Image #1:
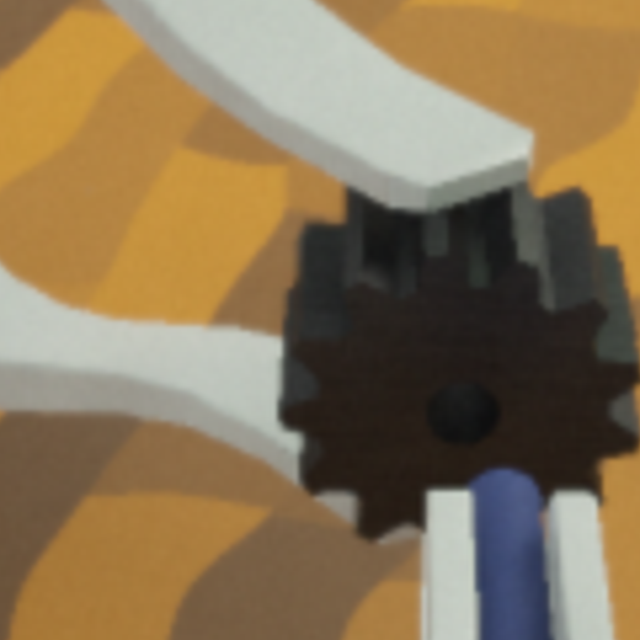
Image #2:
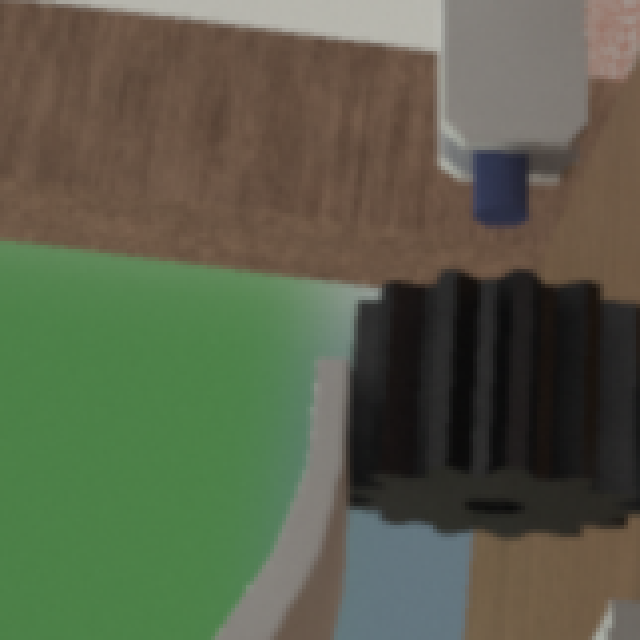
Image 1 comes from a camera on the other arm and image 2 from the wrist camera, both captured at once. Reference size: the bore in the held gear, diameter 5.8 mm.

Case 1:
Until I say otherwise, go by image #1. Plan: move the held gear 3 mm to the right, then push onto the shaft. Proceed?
Not yet. Tilt the held gear's tail end 3° away from the viewer, pivoting on its leading end. Then make that move, and slide it straight on.
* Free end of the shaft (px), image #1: (502, 501)
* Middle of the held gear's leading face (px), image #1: (462, 414)
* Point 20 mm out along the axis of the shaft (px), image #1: (492, 364)
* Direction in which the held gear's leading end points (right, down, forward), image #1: [-0.02, 0.61, -0.79]
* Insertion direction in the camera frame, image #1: [-0.03, 0.58, -0.82]
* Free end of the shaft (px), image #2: (501, 217)
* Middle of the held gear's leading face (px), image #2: (503, 322)
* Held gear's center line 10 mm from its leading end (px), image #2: (498, 422)
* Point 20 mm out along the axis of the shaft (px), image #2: (501, 409)
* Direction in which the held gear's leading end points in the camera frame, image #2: [0.07, -0.96, 0.27]
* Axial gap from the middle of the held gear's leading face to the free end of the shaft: 12 mm
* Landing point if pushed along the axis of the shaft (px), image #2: (502, 207)
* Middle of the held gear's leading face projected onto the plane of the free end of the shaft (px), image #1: (467, 500)
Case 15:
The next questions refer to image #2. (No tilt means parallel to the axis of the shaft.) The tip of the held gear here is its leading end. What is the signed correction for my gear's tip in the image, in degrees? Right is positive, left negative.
-2°
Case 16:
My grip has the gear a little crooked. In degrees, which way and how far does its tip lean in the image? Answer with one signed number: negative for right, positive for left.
-2°
